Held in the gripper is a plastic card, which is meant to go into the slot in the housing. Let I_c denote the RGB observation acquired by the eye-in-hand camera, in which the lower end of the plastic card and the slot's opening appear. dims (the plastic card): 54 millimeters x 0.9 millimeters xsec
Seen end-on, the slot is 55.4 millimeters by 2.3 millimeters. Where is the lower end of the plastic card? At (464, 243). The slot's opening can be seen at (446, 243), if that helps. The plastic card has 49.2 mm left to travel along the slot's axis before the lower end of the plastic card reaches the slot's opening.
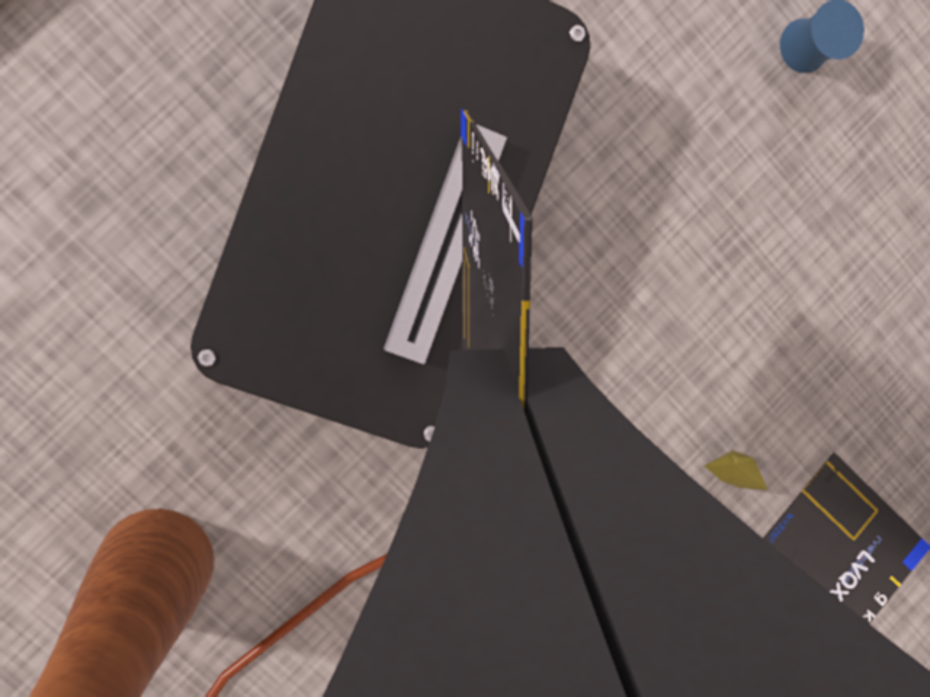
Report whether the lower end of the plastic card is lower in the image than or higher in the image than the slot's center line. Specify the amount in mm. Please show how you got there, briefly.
Tip at (464, 243), slot at (446, 243)
Gap along the axis ≈ 49.2 mm
Pushed straight in, it lands at (429, 253)
Its miss has a component of 10.0 px toward the bottom of the picture
Scale that way ≈ 3.83 px/mm
Offset = 10.0 / 3.83 = 2.6 mm
Answer: Lower, 2.6 mm
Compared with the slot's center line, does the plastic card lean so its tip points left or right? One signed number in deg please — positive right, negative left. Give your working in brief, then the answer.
Tip at (464, 243)
50 mm back along its center line: (489, 334)
If it were straight, that would be at (527, 226)
The difference has a component of 33.2 px left
At about 6.51 px/mm, that's 33.2 / 6.51 = 5.1 mm
Its rear end leans asin(5.1 / 50) = 6° that way, so its tip points right
Answer: 6
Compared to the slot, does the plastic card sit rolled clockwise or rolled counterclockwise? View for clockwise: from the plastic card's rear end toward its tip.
Counterclockwise
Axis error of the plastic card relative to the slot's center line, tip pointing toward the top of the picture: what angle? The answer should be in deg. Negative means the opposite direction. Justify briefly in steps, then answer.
Tip at (464, 243)
50 mm back along its center line: (489, 334)
If it were straight, that would be at (527, 226)
The difference has a component of 108.2 px toward the bottom of the picture
At about 6.71 px/mm, that's 108.2 / 6.71 = 16.1 mm
Its rear end leans asin(16.1 / 50) = 19° that way, so its tip points toward the top of the picture
Answer: 19
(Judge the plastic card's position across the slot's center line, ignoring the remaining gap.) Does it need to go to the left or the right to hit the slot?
right
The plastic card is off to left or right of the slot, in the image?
Left
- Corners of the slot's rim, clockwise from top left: (478, 143), (486, 146), (415, 343), (406, 340)
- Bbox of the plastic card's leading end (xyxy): [461, 115, 466, 358]
